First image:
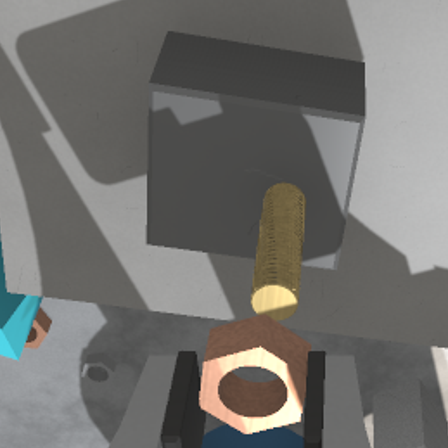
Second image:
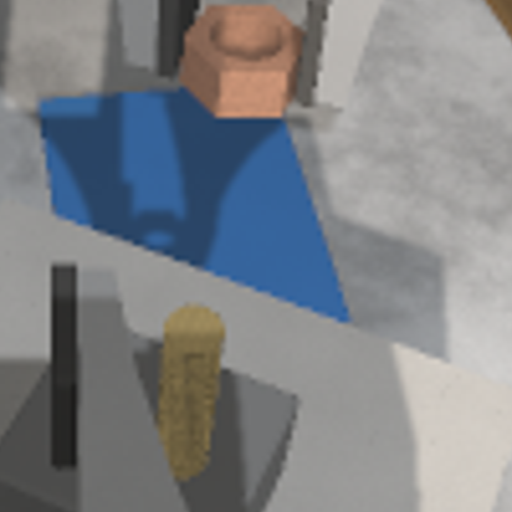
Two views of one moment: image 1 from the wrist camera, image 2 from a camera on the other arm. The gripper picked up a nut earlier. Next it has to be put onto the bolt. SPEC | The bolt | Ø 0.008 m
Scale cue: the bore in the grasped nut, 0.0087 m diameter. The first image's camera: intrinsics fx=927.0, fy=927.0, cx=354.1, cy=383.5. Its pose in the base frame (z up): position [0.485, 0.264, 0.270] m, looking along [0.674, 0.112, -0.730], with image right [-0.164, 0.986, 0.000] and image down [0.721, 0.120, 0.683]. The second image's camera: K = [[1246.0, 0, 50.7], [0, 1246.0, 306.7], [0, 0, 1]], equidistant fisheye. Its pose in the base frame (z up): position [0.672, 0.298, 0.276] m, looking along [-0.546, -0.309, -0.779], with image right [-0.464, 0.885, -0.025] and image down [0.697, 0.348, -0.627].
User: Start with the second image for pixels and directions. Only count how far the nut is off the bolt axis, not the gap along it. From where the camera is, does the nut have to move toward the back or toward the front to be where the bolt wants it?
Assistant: front
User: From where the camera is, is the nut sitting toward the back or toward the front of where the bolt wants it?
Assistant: back
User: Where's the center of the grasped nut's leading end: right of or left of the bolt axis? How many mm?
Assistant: Right, 2.6 mm
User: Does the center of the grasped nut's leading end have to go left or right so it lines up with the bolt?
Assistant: Left
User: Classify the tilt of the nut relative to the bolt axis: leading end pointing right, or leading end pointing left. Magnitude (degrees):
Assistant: 0 deg
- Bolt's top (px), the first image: (274, 303)
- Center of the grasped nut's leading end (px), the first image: (257, 357)
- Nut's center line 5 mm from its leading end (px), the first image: (254, 382)
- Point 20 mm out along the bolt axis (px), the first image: (265, 387)
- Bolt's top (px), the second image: (194, 327)
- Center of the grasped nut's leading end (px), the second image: (242, 83)
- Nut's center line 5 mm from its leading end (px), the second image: (246, 49)
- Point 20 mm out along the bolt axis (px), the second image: (205, 220)
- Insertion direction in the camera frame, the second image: [0.03, 0.63, 0.78]
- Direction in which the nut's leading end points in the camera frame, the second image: [0.02, 0.65, 0.76]
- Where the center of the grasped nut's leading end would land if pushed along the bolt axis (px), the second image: (223, 248)
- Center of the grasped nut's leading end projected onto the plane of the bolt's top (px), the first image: (272, 229)
